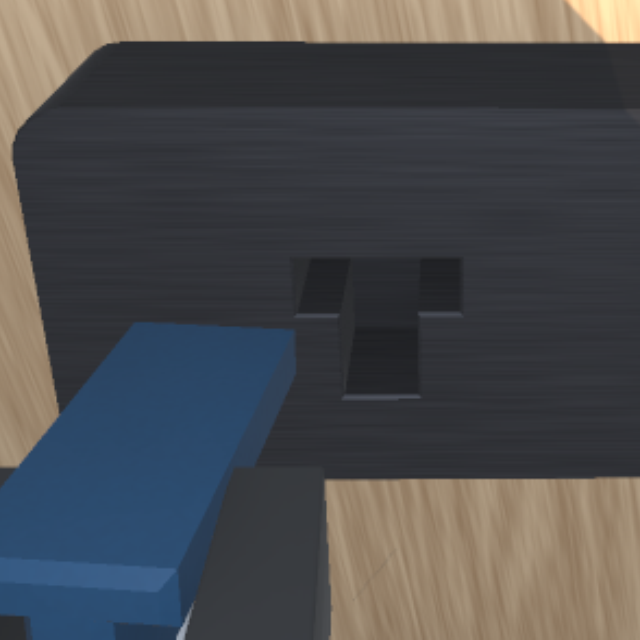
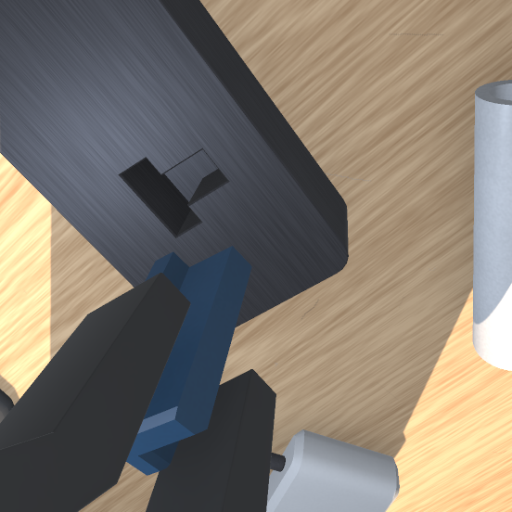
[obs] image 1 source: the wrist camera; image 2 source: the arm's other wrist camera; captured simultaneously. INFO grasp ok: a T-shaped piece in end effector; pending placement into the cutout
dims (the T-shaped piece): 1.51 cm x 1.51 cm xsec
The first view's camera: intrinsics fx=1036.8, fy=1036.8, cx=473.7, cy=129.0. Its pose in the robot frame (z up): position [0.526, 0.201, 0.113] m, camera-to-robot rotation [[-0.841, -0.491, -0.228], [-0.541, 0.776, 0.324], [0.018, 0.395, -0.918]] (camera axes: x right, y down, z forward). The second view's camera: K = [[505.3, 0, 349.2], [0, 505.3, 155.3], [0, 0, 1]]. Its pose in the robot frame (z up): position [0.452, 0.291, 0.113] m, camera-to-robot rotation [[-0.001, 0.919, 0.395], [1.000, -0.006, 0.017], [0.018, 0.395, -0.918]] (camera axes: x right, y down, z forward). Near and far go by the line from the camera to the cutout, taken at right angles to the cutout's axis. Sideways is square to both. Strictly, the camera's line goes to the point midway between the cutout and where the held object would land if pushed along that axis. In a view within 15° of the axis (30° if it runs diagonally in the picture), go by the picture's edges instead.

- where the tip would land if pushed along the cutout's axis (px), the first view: x=242, y=328

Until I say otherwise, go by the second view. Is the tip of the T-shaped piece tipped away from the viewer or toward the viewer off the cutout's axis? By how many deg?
8 degrees toward
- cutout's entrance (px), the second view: x=181, y=186
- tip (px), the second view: x=212, y=267
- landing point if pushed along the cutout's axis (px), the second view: x=224, y=237
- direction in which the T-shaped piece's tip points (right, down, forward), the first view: [0.07, -0.29, 0.95]
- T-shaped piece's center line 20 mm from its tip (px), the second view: x=180, y=355
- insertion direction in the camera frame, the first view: [-0.02, -0.40, 0.92]
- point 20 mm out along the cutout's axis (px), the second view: x=147, y=240
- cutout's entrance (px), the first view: x=379, y=330

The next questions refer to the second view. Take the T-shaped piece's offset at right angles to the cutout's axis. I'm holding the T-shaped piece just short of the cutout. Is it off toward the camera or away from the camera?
It's off away from the camera.

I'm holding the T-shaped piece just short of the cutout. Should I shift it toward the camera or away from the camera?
I should shift it toward the camera.
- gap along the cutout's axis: 10.6 mm

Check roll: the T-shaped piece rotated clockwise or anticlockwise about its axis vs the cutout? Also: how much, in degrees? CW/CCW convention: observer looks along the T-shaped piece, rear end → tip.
0 degrees
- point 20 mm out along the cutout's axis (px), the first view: x=364, y=459
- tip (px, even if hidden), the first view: x=221, y=391

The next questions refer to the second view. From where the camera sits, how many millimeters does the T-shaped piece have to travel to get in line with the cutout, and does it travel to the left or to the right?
12.5 mm, to the left

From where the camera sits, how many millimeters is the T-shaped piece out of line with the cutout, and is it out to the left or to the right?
12.5 mm, to the right
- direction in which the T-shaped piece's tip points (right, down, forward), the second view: [0.03, -0.51, 0.86]
